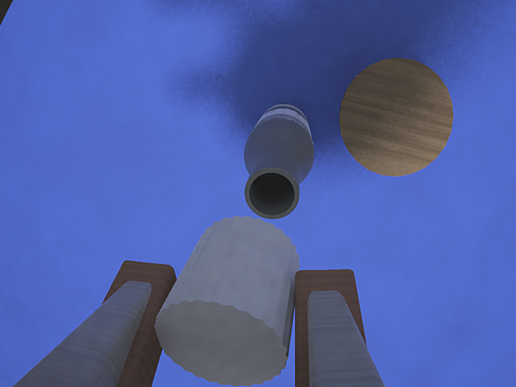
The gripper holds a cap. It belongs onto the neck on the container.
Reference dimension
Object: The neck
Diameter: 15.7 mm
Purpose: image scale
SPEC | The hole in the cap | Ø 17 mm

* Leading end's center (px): (247, 260)
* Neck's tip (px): (271, 194)
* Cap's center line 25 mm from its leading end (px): (219, 347)
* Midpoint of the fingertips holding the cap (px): (234, 283)
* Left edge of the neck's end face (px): (244, 188)
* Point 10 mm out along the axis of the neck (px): (269, 207)
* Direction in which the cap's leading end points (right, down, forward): [0.08, -0.28, 0.96]
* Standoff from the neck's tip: 28.6 mm
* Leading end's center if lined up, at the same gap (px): (263, 239)
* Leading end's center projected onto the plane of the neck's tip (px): (259, 210)
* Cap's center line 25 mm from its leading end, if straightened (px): (230, 335)
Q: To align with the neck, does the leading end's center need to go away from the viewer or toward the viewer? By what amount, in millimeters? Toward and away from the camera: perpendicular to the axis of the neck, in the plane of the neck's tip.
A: Toward, 5.7 mm
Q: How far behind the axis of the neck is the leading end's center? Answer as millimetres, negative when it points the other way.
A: 5.7
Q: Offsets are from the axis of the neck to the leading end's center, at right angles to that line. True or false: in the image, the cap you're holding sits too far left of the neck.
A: True
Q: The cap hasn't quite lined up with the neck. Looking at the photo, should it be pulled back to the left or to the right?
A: It should be pulled back to the right.
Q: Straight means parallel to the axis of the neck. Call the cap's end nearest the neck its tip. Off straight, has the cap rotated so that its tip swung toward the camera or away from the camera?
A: Toward the camera
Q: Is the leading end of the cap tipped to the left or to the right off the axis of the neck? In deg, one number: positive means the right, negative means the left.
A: 3
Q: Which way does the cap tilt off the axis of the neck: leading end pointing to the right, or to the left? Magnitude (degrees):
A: Right, 3°
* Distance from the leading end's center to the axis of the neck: 6.2 mm
